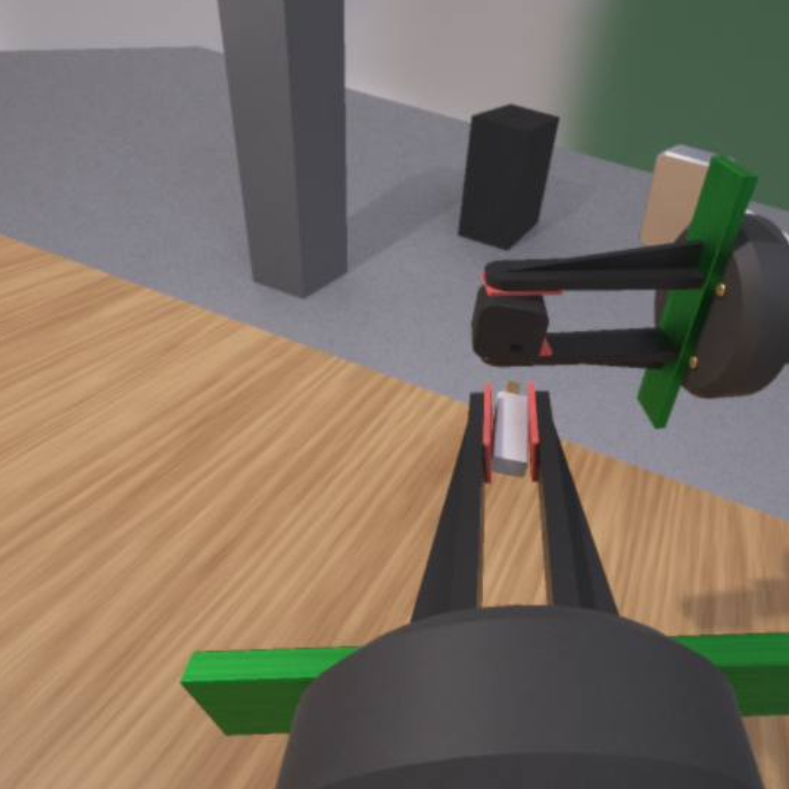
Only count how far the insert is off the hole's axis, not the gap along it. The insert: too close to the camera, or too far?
Too close
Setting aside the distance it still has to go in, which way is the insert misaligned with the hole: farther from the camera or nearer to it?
Nearer
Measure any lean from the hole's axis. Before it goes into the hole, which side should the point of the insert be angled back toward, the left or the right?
It should be angled back toward the left.
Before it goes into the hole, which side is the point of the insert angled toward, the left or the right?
It's angled toward the right.
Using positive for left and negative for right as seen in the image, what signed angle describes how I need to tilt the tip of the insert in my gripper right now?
6°
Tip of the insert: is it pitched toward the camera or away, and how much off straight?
Away, 3°
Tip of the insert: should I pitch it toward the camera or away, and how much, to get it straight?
Toward, 3°
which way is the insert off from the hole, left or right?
left
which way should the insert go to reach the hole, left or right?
right
